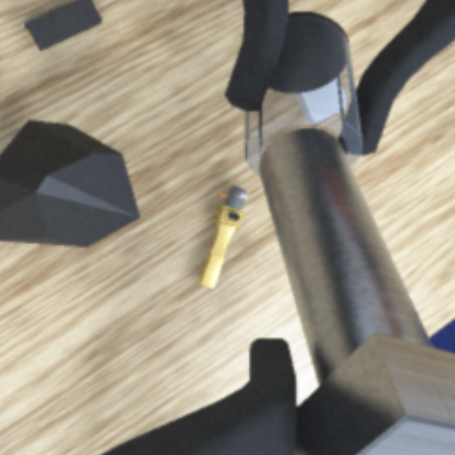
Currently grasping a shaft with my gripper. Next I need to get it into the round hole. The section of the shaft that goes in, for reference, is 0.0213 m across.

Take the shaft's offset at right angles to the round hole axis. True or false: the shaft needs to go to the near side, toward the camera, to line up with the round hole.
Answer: False
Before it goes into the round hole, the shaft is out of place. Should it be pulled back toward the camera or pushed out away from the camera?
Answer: Pushed out
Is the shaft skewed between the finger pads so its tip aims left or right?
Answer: left
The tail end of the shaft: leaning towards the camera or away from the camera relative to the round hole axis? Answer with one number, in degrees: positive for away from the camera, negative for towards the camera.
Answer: -14
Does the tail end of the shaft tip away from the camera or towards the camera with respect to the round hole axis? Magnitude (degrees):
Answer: 14° towards
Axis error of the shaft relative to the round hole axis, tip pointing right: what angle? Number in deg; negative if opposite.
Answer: -10
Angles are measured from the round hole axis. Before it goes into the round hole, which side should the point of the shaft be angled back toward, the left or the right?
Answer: It should be angled back toward the right.
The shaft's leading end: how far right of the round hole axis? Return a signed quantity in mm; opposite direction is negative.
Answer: -0.7
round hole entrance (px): (303, 153)
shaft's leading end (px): (301, 164)
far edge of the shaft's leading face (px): (305, 196)
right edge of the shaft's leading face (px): (343, 156)
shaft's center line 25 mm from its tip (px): (326, 233)
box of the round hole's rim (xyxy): [259, 124, 347, 179]
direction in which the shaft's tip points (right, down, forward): [-0.14, -0.68, 0.72]
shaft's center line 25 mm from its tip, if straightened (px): (306, 253)
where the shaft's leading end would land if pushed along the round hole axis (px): (298, 116)
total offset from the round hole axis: 15.4 mm
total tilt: 18°
